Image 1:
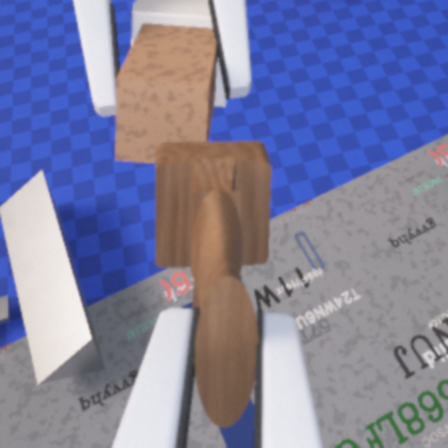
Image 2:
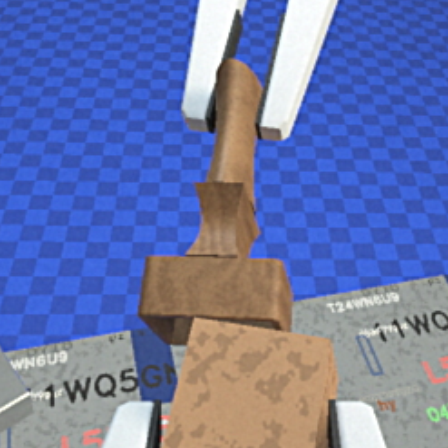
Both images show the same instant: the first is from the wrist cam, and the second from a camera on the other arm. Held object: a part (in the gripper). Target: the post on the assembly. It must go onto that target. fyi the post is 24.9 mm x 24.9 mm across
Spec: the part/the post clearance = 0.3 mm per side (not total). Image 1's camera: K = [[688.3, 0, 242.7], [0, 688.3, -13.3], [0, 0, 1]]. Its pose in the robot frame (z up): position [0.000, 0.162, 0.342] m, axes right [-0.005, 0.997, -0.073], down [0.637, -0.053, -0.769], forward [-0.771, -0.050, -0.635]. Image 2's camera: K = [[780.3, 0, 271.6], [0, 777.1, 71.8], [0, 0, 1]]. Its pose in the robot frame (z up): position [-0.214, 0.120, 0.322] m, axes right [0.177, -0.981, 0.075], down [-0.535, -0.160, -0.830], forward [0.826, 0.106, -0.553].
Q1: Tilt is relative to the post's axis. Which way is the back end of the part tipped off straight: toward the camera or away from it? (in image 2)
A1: The back end is tipped toward the camera.

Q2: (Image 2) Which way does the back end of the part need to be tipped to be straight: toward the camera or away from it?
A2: The back end needs to be tipped away from the camera.

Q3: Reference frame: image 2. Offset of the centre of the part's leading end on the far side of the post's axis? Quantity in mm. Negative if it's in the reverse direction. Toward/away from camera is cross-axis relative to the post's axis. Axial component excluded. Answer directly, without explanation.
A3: 18.7

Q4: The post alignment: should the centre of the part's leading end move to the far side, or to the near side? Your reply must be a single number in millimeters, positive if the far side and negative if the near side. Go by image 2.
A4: -18.7

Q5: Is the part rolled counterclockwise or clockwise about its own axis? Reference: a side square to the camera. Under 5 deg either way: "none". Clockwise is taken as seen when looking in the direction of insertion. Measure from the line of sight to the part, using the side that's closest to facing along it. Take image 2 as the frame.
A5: Clockwise

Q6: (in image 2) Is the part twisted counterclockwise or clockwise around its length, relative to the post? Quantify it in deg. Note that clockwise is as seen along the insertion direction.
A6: Counterclockwise, 2 deg

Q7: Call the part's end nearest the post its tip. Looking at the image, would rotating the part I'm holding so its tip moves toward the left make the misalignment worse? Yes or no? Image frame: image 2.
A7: No

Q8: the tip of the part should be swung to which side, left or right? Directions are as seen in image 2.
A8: left

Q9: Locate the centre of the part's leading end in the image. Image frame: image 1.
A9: [210, 190]

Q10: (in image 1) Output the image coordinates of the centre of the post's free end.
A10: [161, 124]

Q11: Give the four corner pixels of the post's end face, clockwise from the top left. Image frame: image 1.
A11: [115, 79], [209, 86], [204, 167], [115, 160]

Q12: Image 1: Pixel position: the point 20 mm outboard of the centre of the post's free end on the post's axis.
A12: [149, 165]

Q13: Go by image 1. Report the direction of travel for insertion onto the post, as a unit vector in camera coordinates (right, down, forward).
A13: [0.03, -0.31, 0.95]

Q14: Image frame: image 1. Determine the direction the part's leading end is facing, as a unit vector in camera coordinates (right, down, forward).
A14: [-0.10, -0.23, 0.97]

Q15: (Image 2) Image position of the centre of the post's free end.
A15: [269, 349]

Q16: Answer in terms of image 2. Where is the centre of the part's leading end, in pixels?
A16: [217, 333]

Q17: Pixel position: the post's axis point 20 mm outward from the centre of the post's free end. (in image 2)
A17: [288, 251]

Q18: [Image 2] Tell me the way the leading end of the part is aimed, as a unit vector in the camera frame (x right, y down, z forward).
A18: [-0.06, 0.86, -0.51]

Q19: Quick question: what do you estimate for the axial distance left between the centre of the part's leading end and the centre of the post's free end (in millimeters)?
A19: 5.9 mm

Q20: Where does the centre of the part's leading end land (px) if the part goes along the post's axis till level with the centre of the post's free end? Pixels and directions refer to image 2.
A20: [211, 361]

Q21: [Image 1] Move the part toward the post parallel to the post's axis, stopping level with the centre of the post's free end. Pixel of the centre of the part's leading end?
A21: [212, 178]

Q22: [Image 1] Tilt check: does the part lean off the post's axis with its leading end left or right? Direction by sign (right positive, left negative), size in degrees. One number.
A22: -6

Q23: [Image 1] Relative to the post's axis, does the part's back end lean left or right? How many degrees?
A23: Right, 6 deg

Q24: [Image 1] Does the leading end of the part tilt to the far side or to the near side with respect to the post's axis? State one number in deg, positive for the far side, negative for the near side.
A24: 6

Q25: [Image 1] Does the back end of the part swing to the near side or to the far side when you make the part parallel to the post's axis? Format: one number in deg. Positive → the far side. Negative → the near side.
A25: 6
